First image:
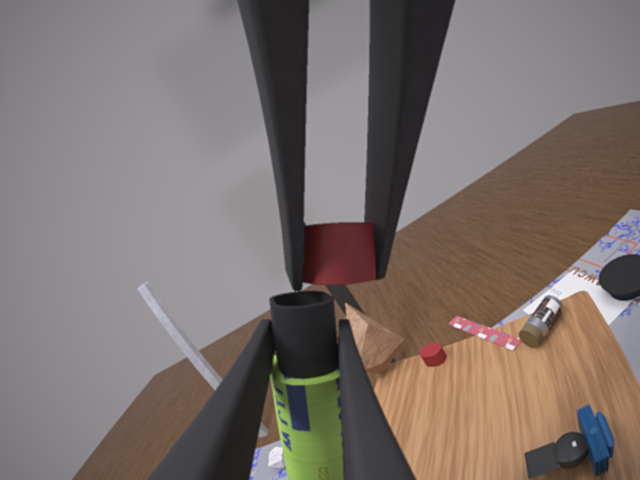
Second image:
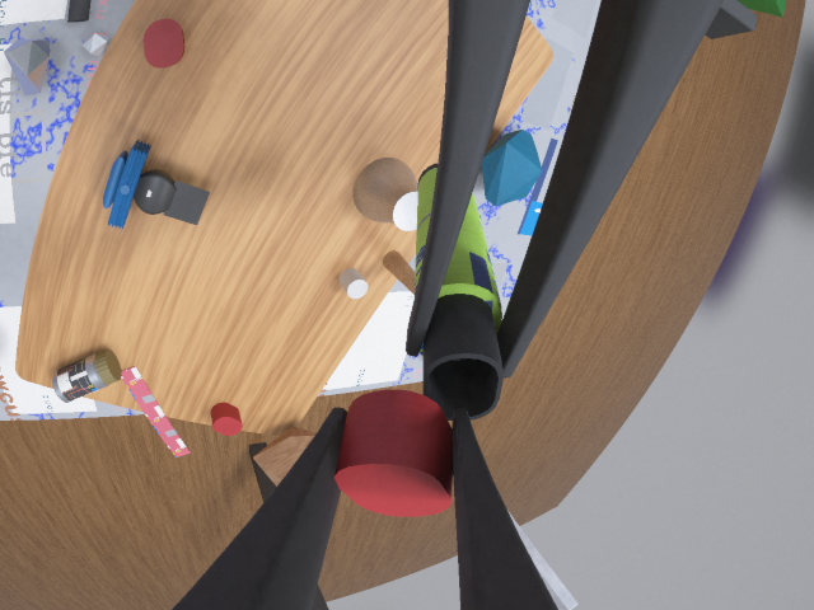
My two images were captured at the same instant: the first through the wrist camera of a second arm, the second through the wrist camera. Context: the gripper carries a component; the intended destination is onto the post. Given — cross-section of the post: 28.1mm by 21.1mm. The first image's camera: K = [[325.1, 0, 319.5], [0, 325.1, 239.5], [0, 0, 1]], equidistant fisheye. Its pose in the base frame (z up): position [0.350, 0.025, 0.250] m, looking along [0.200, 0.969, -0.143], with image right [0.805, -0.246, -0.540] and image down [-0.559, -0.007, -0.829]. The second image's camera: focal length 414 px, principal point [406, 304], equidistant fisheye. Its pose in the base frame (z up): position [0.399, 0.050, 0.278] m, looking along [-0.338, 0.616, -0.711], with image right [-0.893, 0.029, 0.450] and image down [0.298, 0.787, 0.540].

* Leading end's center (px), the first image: [334, 280]
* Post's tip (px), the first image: [300, 298]
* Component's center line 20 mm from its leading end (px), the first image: [332, 229]
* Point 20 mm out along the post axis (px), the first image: [295, 241]
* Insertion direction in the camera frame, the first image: [0.08, 1.00, 0.03]
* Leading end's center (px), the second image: [401, 425]
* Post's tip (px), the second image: [462, 390]
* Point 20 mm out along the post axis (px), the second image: [466, 454]
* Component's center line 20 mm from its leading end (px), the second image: [395, 488]
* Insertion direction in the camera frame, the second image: [0.04, -0.62, 0.79]
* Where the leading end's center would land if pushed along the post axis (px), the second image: [402, 416]
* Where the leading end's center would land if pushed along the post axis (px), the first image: [335, 287]
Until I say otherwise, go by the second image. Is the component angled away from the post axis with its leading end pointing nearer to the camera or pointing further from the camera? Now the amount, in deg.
Nearer, 2 deg
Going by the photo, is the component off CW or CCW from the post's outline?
It's off 18° CCW.
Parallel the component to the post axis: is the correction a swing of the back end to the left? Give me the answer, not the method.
No
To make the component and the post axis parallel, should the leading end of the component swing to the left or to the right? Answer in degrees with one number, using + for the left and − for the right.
3
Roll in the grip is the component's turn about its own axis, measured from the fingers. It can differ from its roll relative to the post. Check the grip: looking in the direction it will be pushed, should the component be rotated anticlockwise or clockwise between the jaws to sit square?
It should be rotated clockwise between the jaws.
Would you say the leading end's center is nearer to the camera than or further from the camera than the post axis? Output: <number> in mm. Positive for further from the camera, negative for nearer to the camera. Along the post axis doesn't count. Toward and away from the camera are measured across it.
11.7
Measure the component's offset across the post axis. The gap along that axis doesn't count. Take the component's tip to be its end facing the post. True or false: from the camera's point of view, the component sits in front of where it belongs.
False
